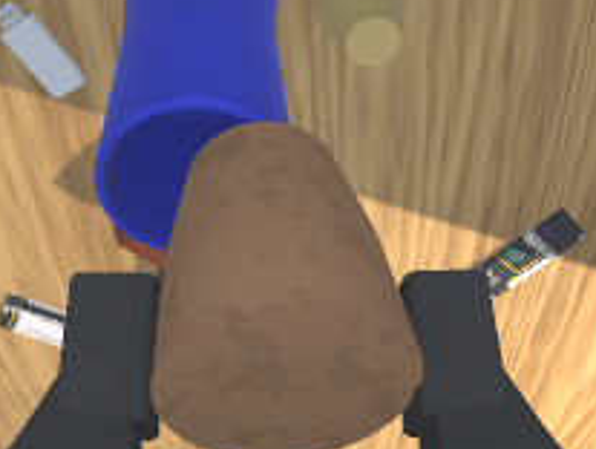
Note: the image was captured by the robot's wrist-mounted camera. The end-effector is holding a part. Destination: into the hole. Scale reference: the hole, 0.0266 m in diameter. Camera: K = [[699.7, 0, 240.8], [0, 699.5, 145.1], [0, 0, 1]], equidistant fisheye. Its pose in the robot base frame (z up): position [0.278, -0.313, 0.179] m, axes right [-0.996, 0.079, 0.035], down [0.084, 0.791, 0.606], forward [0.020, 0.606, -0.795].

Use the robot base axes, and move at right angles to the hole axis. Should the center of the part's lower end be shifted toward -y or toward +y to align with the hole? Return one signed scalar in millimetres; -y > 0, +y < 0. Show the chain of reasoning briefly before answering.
Move to the right ≈ -9.4 mm, along [-1.00, 0.07, 0.00]
Move away from the viewer ≈ 2.2 mm, along [0.07, 1.00, 0.00]
y: -9.4 × 0.07 + 2.2 × 1.0 = 1.5 mm
Answer: -1.5
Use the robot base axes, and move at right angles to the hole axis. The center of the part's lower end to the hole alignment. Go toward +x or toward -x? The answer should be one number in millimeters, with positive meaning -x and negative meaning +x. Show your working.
Move to the right ≈ -9.4 mm, along [-1.00, 0.07, 0.00]
Move away from the viewer ≈ 2.2 mm, along [0.07, 1.00, 0.00]
x: -9.4 × -1.0 + 2.2 × 0.07 = 9.6 mm
Answer: -9.6
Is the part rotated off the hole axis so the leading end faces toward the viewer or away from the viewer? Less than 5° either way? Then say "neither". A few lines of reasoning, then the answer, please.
Leading end at [262, 186]
30 mm back along its center line: [284, 359]
If it were straight, that would be at [278, 368]
The difference has a component of 8.3 px toward the viewer
At about 5.32 px/mm, that's 8.3 / 5.32 = 1.6 mm
Its back end leans asin(1.6 / 30) = 3° that way, so its leading end points away from the viewer
Answer: neither
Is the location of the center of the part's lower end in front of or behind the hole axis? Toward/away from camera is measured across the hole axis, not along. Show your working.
Leading end at [262, 186], hole at [195, 186]
Gap along the axis ≈ 2.9 mm
Pushed straight in, it lands at [261, 172]
Its miss has a component of 11.7 px toward the viewer
Scale that way ≈ 5.42 px/mm
Offset = 11.7 / 5.42 = 2.2 mm
Answer: in front
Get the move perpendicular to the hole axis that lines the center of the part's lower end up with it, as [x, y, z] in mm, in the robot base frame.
[9.5, 1.5, 0.0]
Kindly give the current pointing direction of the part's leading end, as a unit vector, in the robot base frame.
[0.02, 0.05, -1.00]
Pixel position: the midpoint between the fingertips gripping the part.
[280, 291]
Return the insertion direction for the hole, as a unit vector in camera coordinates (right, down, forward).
[-0.03, -0.61, 0.79]
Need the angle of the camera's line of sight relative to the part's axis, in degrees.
38°
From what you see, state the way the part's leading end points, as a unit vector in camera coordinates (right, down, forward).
[-0.05, -0.56, 0.82]
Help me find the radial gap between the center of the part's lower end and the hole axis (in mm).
9.7 mm
